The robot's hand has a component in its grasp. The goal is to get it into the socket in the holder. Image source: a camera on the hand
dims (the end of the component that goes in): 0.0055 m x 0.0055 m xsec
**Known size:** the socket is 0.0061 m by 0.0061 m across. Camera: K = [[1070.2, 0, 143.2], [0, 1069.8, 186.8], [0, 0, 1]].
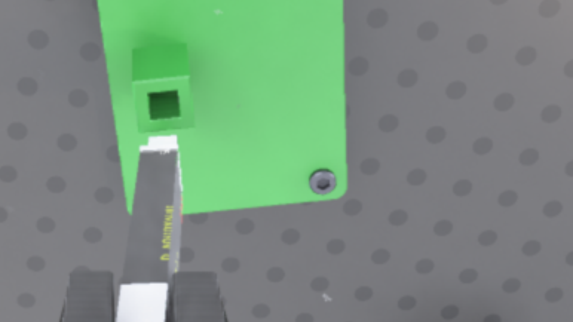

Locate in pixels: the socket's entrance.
[163, 105]
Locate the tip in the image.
[164, 148]
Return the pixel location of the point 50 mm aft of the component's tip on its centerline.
[149, 297]
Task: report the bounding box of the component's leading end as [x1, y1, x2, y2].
[149, 135, 179, 160]
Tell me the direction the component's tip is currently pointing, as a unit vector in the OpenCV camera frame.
[0.06, -0.51, 0.86]
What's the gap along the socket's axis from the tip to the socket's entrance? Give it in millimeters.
1.1 mm
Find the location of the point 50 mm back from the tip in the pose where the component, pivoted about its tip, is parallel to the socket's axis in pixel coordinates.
[171, 296]
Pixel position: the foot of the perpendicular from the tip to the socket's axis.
[164, 108]
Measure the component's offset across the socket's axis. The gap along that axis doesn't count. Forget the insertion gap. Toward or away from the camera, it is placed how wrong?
Too far away from the camera
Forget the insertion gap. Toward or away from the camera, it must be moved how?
Toward the camera
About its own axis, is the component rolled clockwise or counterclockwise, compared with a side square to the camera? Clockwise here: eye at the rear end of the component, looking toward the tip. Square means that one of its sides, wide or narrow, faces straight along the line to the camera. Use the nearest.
counterclockwise
